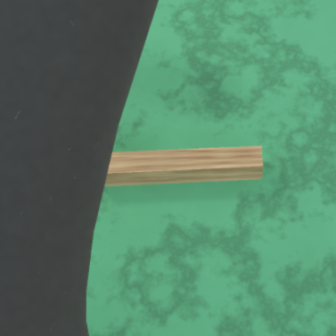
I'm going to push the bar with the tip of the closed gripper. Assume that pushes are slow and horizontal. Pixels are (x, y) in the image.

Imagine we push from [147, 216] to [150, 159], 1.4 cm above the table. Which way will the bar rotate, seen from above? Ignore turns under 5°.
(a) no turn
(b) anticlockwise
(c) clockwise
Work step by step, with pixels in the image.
In the image, it goes mostly up.
The center of mass is at [180, 166].
The push's line passes left of the center of mass.
Pushing up, left of the center of mass, turns it clockwise.
Answer: c
